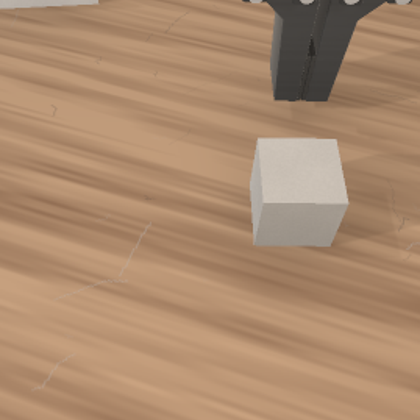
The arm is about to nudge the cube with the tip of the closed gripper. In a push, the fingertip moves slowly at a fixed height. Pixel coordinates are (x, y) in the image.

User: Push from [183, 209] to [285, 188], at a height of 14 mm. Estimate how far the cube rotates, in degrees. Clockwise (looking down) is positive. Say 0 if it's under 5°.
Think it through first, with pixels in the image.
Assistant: In the image, it goes mostly right.
The center of mass is at [294, 193]. Projected to the push's height, it's at [295, 188].
The push's line passes through the center of mass.
Pushing right, through the center of mass, slides it with almost no turn.
Answer: 0
